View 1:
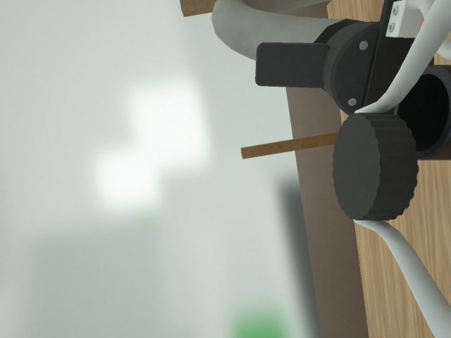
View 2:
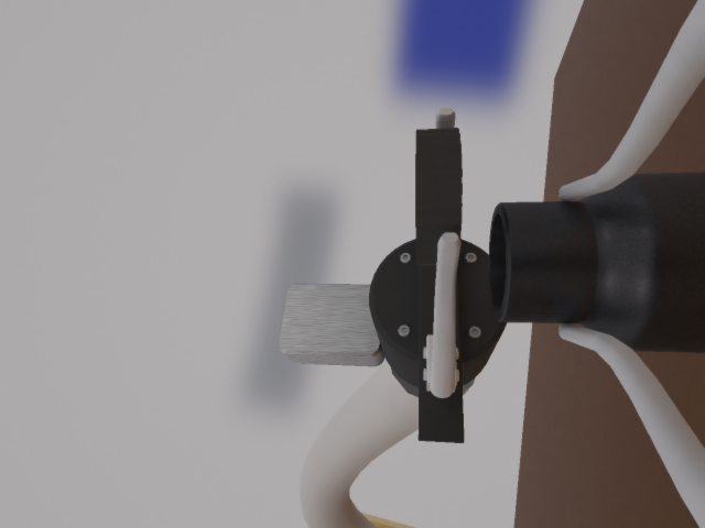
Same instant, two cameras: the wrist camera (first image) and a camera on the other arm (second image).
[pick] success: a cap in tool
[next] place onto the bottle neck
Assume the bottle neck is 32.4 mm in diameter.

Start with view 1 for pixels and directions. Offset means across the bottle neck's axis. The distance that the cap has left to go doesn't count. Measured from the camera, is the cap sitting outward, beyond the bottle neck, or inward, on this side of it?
Outward

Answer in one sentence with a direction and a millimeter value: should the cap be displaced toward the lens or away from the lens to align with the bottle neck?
It should be displaced 2.4 mm toward the lens.

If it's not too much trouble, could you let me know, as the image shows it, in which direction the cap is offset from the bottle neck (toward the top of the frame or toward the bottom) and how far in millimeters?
Toward the bottom of the frame, 18.8 mm

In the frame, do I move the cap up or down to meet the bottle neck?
up
